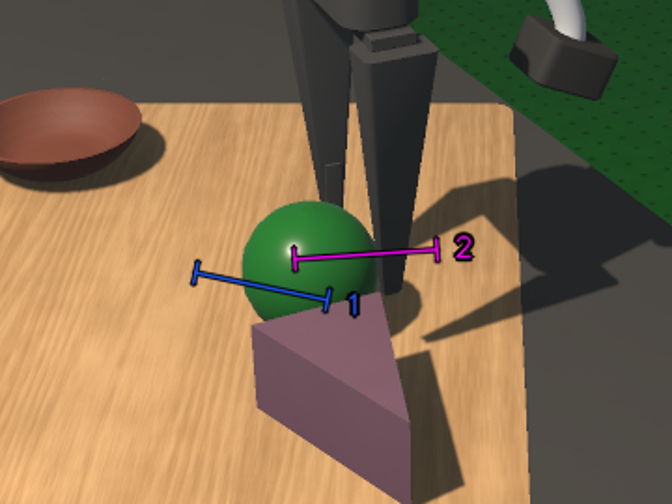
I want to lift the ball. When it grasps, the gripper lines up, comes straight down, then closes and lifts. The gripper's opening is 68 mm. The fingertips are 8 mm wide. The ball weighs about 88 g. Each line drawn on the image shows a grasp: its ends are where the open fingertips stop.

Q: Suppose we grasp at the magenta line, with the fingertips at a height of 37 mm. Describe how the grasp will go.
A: A finger hits the ball on the way in.
